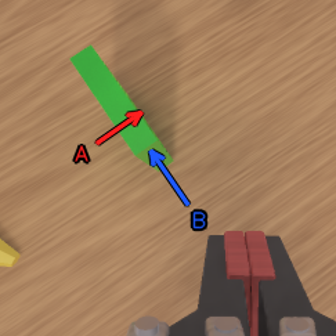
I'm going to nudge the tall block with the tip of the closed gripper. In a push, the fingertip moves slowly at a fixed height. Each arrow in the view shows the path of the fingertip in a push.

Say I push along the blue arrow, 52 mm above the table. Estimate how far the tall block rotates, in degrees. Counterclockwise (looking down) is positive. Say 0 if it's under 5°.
0
